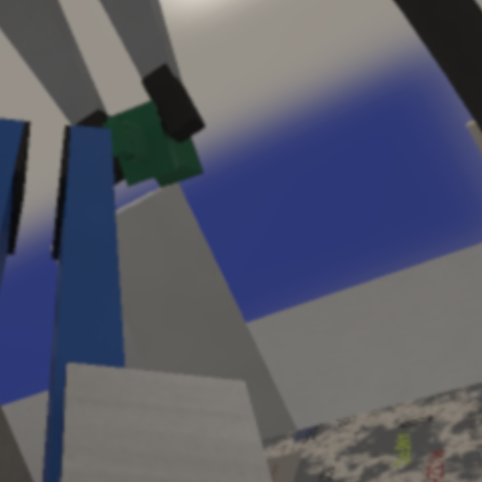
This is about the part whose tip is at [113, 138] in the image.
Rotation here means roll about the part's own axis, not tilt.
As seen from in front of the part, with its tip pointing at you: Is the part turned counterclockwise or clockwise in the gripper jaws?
Clockwise
